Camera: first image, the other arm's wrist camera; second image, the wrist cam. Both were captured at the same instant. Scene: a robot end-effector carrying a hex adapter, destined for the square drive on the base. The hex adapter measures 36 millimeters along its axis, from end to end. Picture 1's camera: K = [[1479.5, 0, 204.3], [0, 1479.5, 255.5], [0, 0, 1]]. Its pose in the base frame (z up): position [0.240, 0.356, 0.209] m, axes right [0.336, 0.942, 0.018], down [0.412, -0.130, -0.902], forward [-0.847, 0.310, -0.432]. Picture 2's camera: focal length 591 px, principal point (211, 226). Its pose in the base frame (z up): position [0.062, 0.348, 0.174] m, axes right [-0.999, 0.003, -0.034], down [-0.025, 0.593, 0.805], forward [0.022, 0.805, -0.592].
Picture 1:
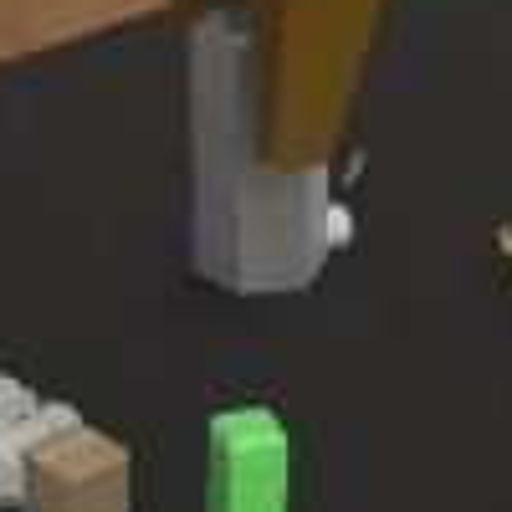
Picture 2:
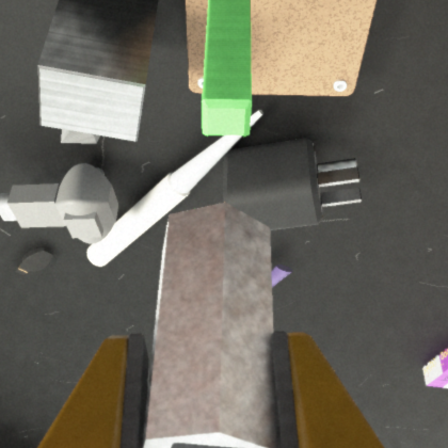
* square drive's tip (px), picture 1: (248, 423)
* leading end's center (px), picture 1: (261, 266)
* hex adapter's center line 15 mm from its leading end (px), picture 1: (261, 169)
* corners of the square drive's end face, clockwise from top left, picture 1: (215, 414), (263, 406), (282, 432), (233, 441)
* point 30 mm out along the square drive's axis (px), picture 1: (255, 244)
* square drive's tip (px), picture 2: (226, 122)
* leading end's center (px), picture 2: (215, 237)
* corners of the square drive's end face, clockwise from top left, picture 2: (205, 106), (247, 107), (245, 137), (206, 136)
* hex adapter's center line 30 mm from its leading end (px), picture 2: (208, 412)
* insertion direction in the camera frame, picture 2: [0.03, -0.81, 0.59]
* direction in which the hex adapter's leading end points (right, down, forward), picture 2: [0.04, -0.78, 0.62]
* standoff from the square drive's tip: 27.2 mm
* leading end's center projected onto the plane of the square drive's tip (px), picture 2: (219, 123)
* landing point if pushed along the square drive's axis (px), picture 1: (254, 427)
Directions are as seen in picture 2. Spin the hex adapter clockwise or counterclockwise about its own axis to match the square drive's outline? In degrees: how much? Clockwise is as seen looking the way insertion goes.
counterclockwise, 9°
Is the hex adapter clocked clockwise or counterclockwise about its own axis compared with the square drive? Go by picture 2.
clockwise
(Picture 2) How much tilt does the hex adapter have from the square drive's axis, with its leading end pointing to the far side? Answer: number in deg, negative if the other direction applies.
2
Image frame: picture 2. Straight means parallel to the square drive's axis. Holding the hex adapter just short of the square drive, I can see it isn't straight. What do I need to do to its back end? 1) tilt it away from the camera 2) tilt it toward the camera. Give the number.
1
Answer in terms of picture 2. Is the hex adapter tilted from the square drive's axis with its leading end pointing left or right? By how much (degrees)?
0°
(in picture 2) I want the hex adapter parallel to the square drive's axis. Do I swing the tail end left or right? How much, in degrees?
0°
